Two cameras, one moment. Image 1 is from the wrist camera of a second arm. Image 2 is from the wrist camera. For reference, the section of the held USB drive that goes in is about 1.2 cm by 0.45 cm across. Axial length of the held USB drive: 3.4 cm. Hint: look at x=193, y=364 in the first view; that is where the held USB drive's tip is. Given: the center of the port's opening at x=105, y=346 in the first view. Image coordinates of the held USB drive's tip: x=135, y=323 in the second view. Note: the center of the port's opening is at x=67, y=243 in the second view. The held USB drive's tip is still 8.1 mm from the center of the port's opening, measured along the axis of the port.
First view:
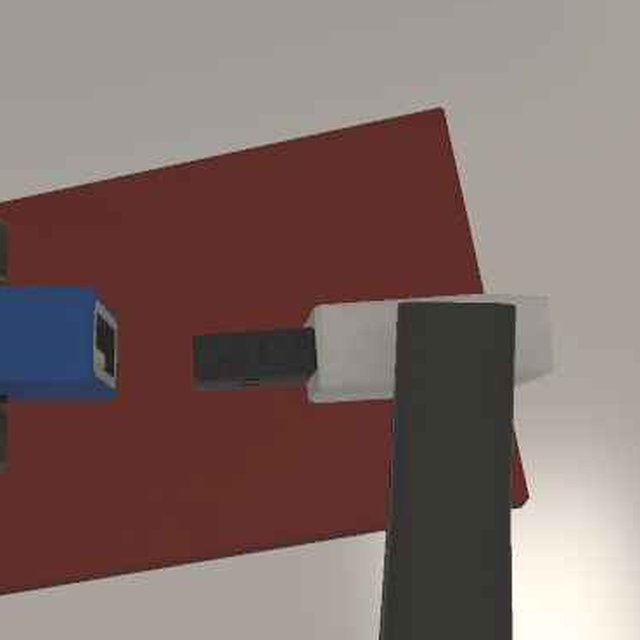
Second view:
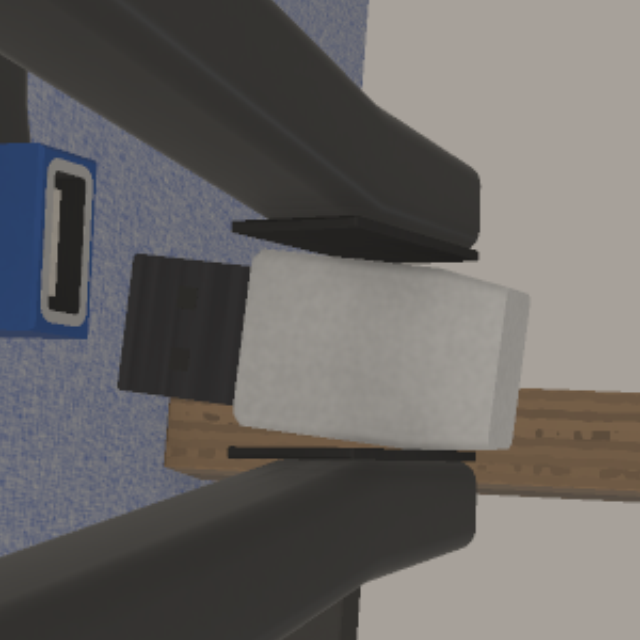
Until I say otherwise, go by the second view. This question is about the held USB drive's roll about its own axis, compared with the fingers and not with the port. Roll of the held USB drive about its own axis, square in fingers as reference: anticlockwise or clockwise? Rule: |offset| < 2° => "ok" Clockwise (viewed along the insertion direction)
ok
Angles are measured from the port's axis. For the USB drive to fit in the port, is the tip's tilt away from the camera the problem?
No
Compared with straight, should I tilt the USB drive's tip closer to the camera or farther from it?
Farther from the camera.
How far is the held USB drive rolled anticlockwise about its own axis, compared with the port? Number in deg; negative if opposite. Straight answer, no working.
1.1
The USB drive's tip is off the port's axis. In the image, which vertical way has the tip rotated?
Up
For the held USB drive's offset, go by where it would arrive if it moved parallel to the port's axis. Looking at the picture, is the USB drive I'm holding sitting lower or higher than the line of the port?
lower
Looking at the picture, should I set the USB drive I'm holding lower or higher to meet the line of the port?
higher
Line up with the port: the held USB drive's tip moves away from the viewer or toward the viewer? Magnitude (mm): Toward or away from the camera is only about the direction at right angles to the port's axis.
Away, 2 mm
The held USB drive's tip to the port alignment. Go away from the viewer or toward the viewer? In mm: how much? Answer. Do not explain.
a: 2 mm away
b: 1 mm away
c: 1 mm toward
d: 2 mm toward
a
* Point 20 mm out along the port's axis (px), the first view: x=309, y=347
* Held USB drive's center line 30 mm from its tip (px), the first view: x=490, y=344
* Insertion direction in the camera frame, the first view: [-0.98, -0.02, 0.19]
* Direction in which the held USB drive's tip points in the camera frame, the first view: [-0.99, 0.06, 0.09]
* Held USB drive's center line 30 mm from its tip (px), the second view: x=459, y=363
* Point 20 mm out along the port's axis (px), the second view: x=264, y=242
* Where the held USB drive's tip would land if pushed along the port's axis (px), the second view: x=57, y=321
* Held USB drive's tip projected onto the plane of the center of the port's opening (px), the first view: x=115, y=363
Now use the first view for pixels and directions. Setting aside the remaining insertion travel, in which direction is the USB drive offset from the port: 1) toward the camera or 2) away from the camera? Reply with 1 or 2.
2
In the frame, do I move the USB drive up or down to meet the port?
up
